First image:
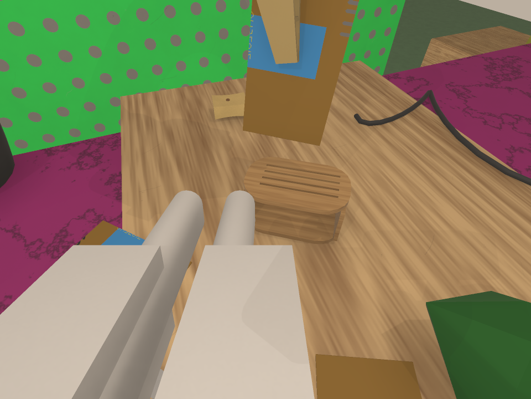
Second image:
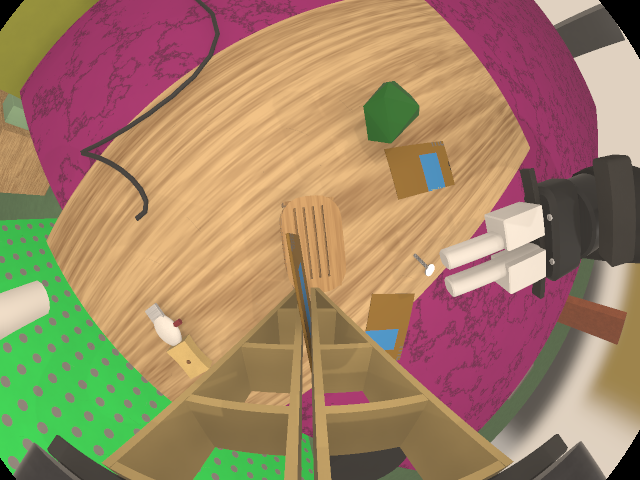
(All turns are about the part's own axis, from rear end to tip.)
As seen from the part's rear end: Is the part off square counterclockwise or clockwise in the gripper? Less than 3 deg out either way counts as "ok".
Counterclockwise

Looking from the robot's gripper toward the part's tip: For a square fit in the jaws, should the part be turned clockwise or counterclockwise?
Clockwise

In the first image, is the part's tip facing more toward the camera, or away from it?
Away

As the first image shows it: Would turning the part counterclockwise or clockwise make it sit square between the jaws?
Clockwise

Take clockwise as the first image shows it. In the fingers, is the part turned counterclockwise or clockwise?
Counterclockwise
